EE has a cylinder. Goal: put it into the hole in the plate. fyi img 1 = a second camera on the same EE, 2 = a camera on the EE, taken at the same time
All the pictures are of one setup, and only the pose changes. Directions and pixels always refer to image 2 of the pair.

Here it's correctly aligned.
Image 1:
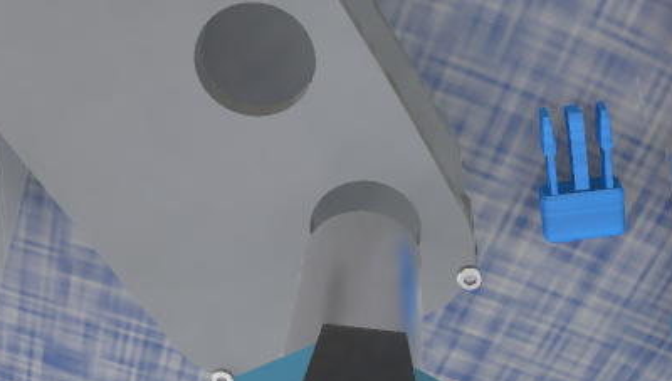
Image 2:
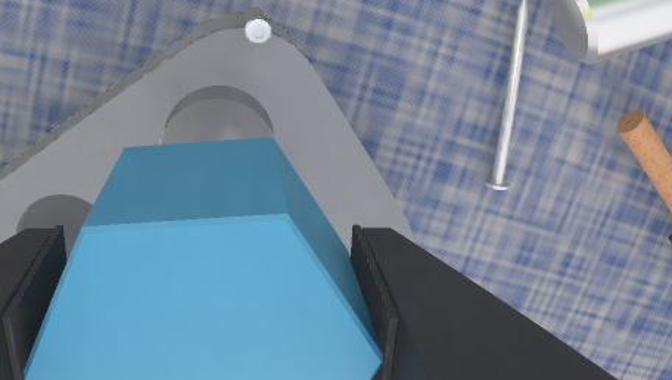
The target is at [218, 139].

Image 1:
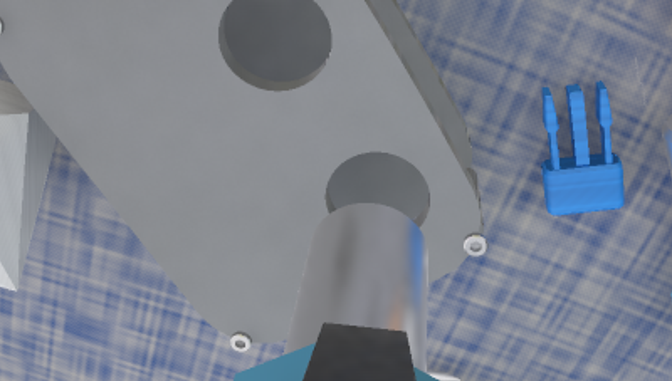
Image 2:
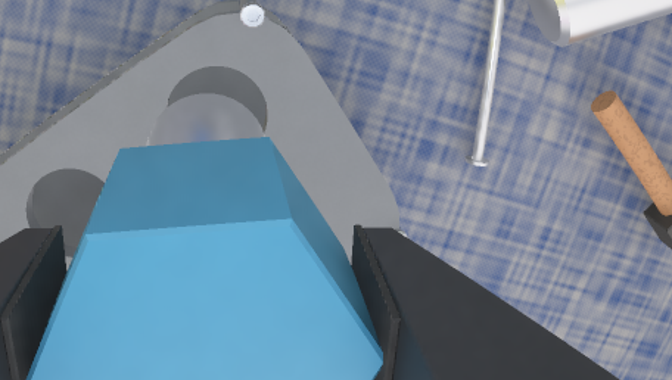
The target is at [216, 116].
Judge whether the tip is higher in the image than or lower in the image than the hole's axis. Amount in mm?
0.7 mm lower
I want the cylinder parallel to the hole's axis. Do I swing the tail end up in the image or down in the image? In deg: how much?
1° up
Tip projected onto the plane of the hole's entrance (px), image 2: [209, 118]

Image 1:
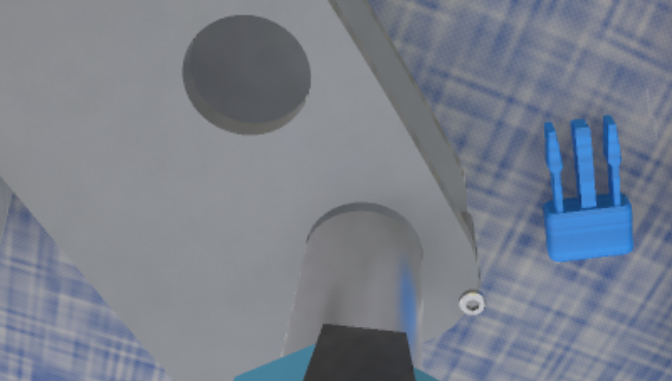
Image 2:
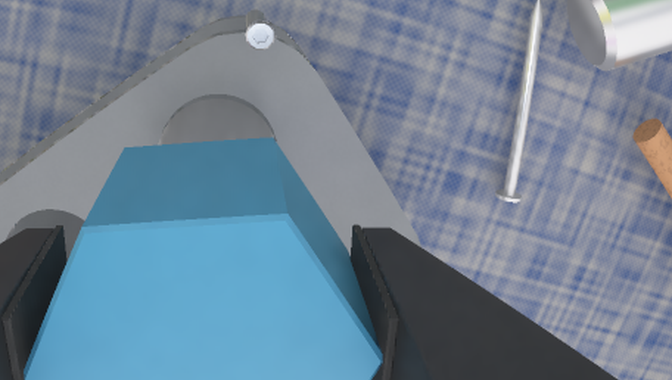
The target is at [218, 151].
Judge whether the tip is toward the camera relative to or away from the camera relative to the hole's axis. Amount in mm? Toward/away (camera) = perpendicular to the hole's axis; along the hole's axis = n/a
0.1 mm away
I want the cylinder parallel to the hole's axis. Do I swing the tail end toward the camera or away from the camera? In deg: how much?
0°
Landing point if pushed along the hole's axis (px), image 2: [217, 151]

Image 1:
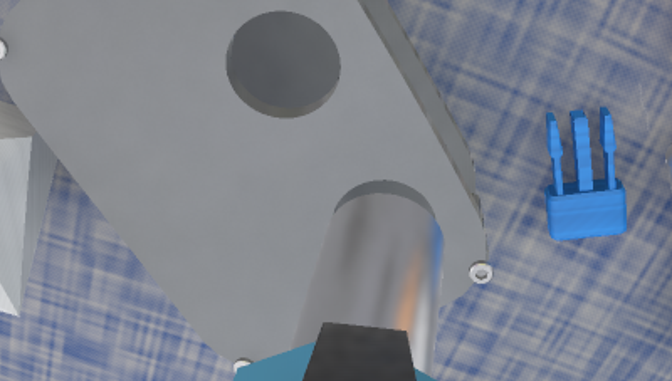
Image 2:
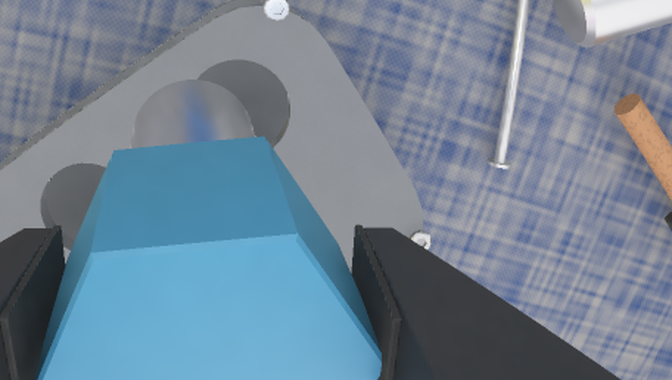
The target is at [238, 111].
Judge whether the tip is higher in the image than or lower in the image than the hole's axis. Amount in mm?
0.1 mm higher
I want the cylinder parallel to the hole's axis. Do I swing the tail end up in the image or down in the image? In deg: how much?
4° up
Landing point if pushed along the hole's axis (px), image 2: [198, 110]

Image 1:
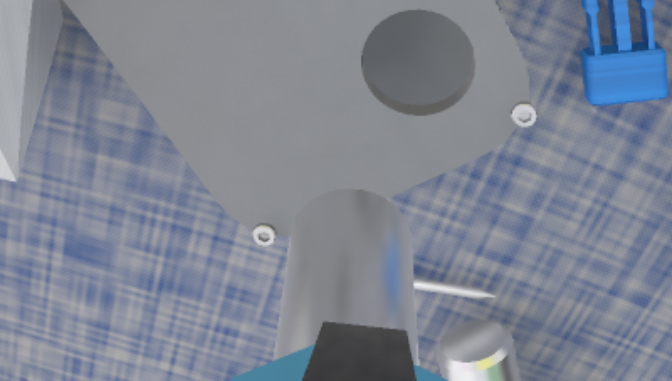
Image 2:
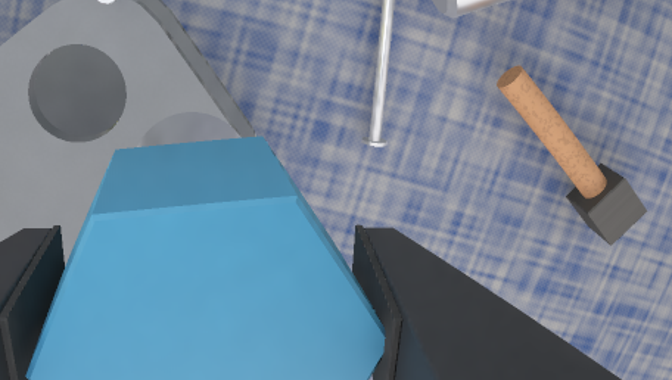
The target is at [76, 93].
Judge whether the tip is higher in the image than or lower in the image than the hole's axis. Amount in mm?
11.3 mm lower
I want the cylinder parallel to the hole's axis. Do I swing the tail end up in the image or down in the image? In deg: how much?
2° down
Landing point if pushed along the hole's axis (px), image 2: [196, 136]
